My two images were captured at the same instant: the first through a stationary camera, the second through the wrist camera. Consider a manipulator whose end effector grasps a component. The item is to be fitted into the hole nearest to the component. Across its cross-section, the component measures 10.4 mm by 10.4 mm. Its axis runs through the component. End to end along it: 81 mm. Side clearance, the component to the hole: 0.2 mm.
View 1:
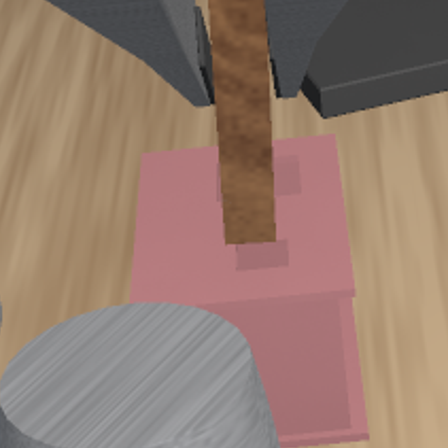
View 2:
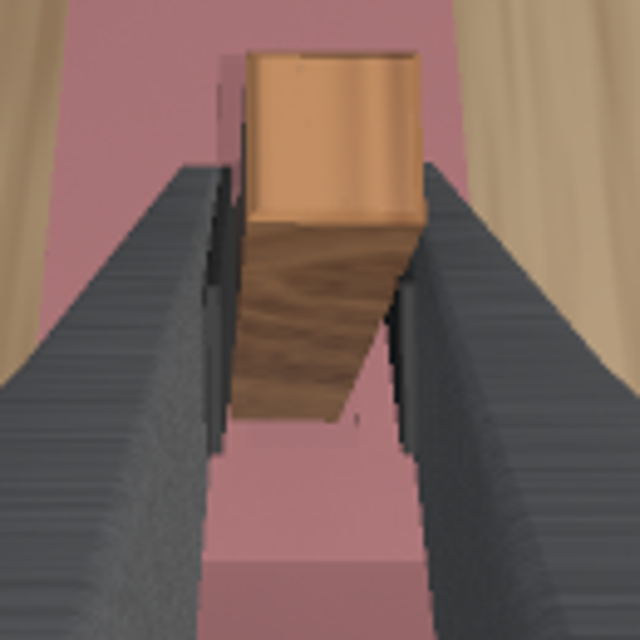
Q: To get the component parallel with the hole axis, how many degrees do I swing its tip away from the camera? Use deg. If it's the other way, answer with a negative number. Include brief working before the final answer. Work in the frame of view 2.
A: Tip at (283,366)
50 mm back along its center line: (309,249)
If it were straight, that would be at (271,47)
The difference has a component of 180.8 px towards the camera
At about 11.01 px/mm, that's 180.8 / 11.01 = 16.4 mm
Its top leans asin(16.4 / 50) = 19° that way, so its tip points away from the camera
Answer: -19

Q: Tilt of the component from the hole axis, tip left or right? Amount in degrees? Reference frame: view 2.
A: Left, 3°

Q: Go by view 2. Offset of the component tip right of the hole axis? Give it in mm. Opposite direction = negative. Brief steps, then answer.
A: Tip at (283,366), hole at (303,396)
Gap along the axis ≈ 7.7 mm
Pushed straight in, it lands at (284,404)
Its miss has a component of 18.8 px left
Scale that way ≈ 10.05 px/mm
Offset = 18.8 / 10.05 = 1.9 mm
Answer: -1.9

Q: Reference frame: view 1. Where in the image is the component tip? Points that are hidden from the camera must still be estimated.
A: (249,225)

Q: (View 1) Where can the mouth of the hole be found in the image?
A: (262,254)

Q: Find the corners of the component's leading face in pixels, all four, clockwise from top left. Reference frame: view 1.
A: (226,210), (270,207), (273,241), (228,244)

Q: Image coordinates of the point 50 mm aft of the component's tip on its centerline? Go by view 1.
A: (239,49)

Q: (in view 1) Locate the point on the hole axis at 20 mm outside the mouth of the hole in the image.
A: (252,169)

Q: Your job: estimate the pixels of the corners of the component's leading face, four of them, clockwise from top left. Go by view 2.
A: (235,317), (329,318), (331,416), (235,415)

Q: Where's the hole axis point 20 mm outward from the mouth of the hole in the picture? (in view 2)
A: (300,290)

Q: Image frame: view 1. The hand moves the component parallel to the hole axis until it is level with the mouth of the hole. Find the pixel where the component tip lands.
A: (253,258)

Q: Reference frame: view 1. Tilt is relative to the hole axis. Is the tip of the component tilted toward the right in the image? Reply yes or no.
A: no

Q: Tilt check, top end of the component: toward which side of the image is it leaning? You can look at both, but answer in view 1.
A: Right
